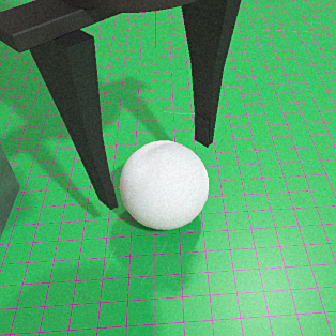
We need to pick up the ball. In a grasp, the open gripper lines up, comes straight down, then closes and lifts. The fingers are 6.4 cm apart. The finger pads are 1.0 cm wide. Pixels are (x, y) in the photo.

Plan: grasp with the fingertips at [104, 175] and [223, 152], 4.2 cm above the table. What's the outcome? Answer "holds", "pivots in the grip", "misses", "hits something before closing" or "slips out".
slips out
